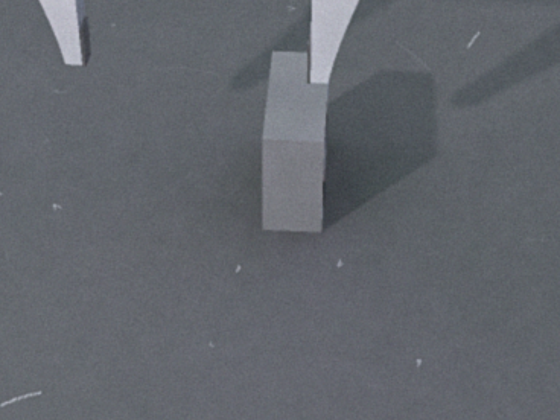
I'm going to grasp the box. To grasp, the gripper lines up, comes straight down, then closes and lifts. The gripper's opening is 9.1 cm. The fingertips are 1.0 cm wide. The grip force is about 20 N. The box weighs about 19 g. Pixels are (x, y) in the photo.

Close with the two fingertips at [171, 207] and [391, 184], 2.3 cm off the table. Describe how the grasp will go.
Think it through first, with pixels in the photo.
Way in: clear.
The fingers overlap it by 2.4 cm from their tips.
They meet a corner or a slope.
That's too steep for friction to hold.
Answer: It slips out as the fingers close.
